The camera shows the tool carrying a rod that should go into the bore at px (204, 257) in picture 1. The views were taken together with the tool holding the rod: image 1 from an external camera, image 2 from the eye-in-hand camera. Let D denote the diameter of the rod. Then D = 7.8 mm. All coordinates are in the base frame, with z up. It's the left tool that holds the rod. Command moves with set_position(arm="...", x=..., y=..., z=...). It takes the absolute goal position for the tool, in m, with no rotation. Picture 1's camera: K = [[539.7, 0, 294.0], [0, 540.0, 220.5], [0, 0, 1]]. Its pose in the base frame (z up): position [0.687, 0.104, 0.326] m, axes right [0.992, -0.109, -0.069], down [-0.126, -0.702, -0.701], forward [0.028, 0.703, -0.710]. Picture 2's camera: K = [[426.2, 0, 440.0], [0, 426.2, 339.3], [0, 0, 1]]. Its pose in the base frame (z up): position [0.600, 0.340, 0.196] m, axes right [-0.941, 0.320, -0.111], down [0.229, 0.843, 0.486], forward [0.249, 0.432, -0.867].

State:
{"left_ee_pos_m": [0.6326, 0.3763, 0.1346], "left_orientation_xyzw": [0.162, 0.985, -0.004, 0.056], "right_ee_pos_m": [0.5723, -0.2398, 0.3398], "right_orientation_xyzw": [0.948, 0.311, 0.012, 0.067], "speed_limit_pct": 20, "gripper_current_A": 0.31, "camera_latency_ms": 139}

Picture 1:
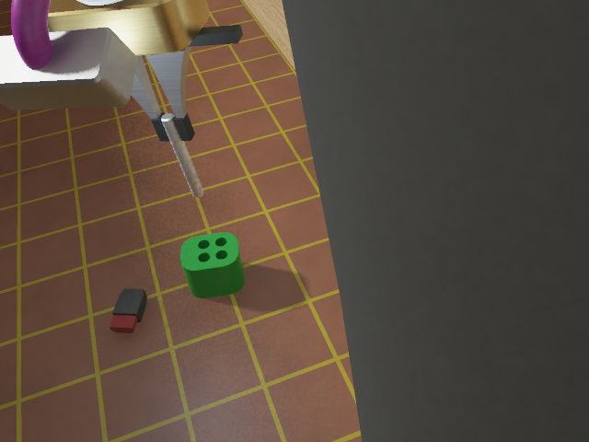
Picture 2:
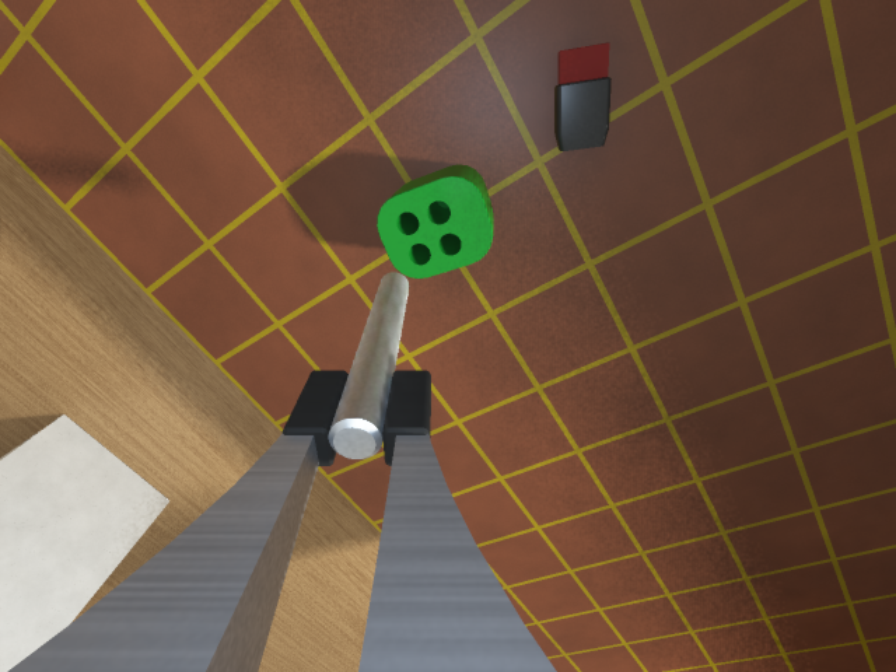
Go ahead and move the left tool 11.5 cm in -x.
set_position(arm="left", x=0.5176, y=0.3763, z=0.1346)
